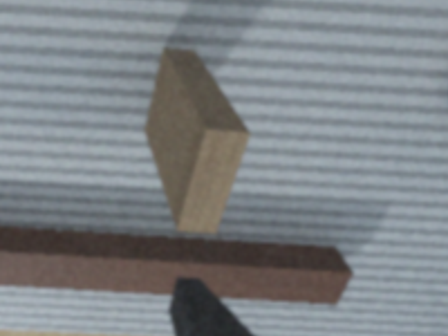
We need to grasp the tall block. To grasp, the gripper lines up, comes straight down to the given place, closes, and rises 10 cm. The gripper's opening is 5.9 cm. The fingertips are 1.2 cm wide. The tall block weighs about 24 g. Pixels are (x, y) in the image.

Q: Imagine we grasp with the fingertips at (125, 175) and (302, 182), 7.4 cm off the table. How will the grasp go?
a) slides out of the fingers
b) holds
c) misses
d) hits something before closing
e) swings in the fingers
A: b
